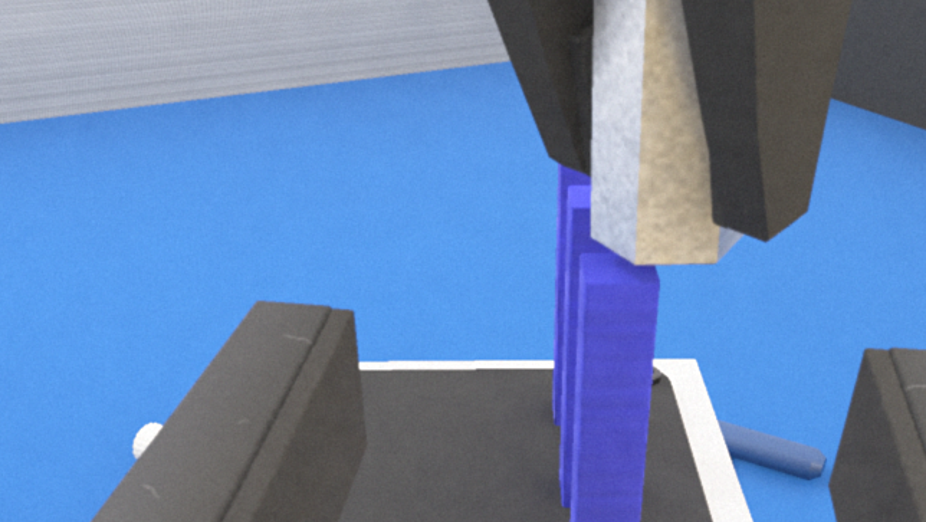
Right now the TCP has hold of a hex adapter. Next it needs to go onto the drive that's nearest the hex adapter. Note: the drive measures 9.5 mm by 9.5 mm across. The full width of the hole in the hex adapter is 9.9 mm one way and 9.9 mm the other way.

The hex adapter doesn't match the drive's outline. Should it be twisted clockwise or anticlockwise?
anticlockwise
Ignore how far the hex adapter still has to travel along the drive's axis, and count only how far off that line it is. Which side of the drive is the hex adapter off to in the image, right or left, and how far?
Right, 5.9 mm
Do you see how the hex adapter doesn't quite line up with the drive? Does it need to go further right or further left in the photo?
It needs to go further left.
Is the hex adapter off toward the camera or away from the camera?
away from the camera
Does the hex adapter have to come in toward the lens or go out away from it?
in
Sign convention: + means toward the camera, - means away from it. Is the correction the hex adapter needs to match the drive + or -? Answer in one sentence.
The correction is +.
